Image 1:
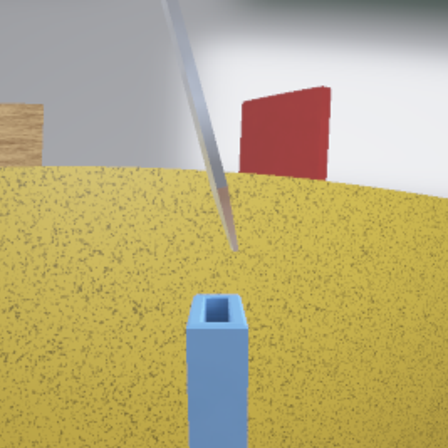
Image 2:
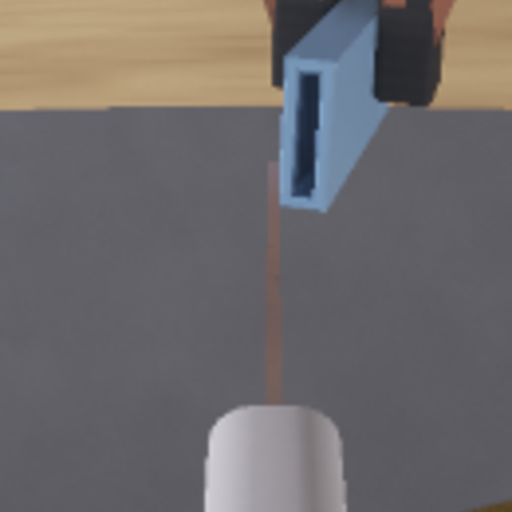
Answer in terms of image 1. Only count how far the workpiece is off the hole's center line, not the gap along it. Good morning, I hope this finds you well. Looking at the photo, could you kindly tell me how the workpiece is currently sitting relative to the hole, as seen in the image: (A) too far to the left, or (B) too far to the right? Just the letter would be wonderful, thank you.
B

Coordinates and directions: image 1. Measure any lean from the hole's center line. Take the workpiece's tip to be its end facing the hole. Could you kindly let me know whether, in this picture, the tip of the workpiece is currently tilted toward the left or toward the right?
The tip is tilted toward the right.

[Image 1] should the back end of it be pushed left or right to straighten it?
right

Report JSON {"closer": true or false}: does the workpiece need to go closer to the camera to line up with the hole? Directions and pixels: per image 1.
{"closer": true}
